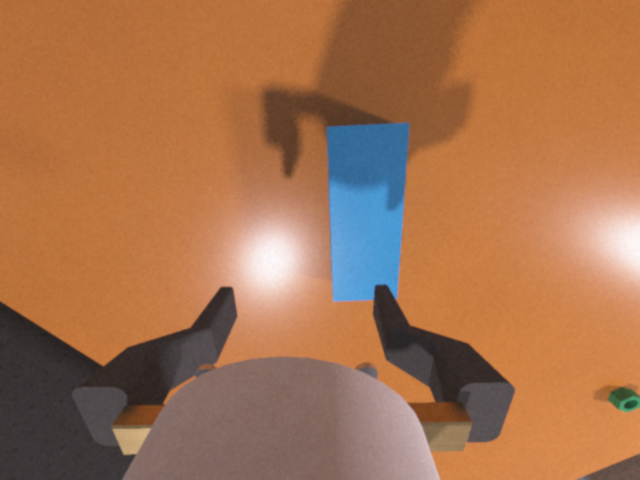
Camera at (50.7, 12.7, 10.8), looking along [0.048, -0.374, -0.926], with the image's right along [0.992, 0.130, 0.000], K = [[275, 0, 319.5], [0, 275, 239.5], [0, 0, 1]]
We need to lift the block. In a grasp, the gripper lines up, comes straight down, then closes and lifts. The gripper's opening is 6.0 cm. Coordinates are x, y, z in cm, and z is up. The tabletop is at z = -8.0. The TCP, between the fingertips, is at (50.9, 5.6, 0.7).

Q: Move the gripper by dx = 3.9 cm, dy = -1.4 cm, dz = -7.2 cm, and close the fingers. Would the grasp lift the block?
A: Yes.

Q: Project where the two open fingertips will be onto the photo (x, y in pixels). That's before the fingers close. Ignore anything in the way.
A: (320, 265) and (406, 264)

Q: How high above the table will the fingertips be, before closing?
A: 1.5 cm
